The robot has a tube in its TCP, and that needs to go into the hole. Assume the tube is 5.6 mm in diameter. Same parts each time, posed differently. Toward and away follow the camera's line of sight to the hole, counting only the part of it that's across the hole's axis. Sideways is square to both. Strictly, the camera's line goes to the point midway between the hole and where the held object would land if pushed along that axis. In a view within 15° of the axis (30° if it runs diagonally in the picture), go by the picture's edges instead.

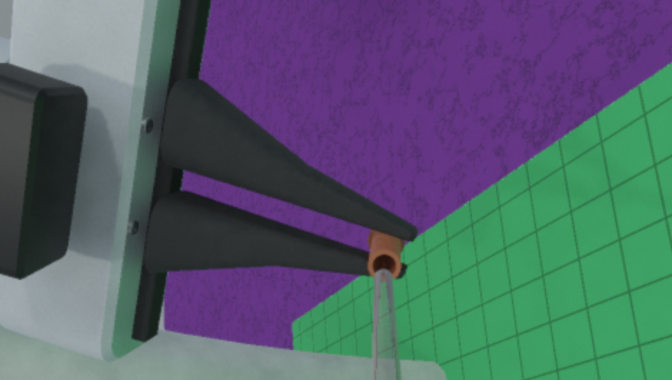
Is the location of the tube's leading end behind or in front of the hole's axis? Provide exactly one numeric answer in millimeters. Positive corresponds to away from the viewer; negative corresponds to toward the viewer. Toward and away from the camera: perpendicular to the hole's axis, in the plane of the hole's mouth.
0.0
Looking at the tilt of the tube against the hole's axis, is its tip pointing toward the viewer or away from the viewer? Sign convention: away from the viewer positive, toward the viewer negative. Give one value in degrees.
2
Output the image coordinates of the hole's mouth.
[384, 266]
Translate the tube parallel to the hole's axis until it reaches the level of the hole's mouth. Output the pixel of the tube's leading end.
[384, 266]
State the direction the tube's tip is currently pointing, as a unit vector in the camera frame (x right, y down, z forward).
[-0.07, -0.35, 0.94]
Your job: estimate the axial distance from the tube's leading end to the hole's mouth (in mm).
13.3 mm

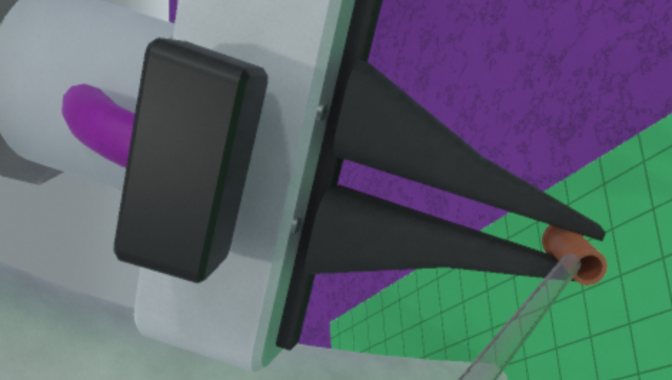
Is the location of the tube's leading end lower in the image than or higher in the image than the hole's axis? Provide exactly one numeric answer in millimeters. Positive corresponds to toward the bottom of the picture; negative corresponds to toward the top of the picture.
-1.8
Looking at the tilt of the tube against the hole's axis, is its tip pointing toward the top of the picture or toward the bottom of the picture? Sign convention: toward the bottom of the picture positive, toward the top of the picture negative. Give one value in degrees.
-2
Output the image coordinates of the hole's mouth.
[589, 268]
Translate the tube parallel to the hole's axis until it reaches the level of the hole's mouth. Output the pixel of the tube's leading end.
[569, 262]
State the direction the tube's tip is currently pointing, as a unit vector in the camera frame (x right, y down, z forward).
[0.41, -0.38, 0.83]
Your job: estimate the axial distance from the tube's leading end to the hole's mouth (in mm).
1.4 mm

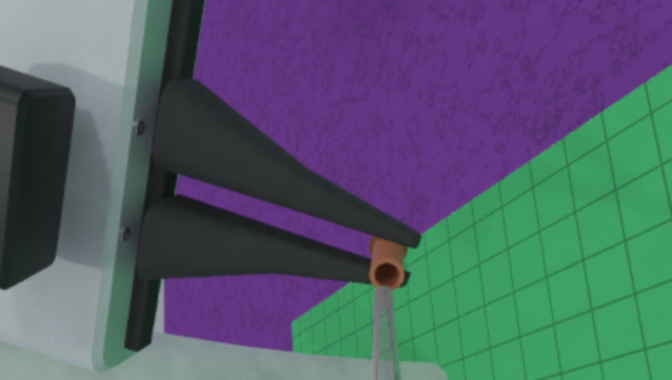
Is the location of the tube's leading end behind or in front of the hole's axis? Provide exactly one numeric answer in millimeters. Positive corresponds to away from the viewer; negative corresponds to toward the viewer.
5.0
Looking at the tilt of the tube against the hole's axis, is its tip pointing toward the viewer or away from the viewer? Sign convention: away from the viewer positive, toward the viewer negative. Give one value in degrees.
5
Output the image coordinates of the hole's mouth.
[386, 275]
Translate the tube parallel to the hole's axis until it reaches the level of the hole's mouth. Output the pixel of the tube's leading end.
[384, 290]
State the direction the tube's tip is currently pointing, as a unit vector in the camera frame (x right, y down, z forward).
[-0.07, -0.30, 0.95]
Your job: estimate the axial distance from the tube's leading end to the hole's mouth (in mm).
3.8 mm

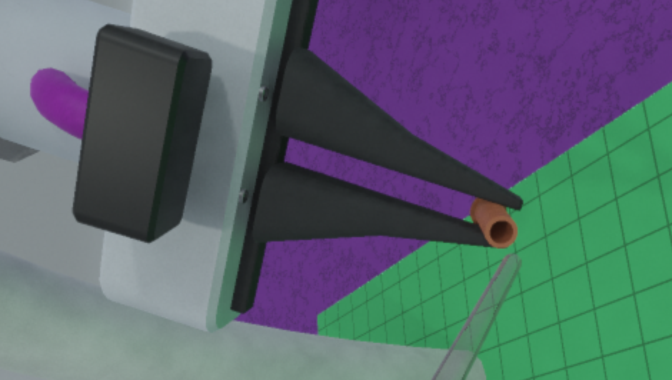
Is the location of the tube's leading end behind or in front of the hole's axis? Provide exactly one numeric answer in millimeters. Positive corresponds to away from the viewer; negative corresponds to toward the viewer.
3.2
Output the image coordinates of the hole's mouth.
[501, 232]
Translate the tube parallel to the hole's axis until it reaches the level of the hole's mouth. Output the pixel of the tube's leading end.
[501, 243]
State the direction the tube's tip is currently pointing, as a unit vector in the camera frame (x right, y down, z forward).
[0.27, -0.39, 0.88]
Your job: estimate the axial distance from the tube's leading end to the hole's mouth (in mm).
22.2 mm

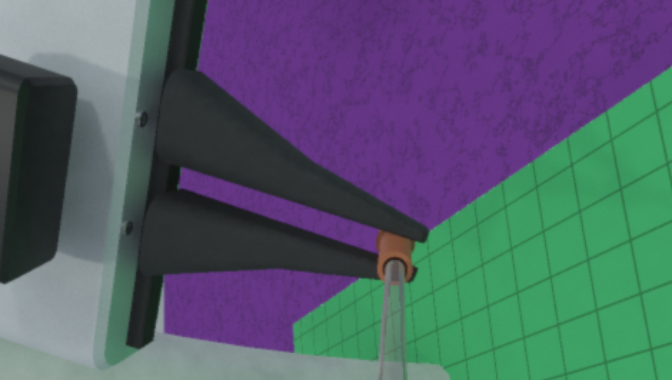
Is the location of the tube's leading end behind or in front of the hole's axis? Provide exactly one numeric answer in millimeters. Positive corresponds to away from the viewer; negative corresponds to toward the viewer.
0.0
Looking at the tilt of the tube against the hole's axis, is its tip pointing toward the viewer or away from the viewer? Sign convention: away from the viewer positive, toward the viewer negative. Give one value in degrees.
0
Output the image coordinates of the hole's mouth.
[395, 269]
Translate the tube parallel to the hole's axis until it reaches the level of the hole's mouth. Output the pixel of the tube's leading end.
[395, 269]
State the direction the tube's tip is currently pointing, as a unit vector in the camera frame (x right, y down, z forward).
[-0.04, -0.37, 0.93]
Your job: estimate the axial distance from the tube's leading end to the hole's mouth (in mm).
0.1 mm

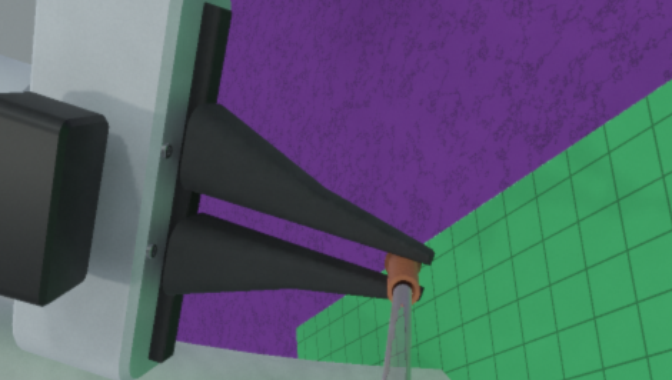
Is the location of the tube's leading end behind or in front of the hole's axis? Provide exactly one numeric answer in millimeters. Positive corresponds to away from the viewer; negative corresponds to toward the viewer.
-2.9
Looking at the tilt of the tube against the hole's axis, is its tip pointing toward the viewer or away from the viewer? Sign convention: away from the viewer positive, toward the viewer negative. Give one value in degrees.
5
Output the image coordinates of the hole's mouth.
[403, 291]
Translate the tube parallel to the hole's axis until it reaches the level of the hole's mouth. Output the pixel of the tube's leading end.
[402, 282]
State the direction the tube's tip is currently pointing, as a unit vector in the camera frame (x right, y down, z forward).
[-0.02, -0.30, 0.95]
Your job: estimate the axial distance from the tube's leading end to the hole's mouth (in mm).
11.0 mm
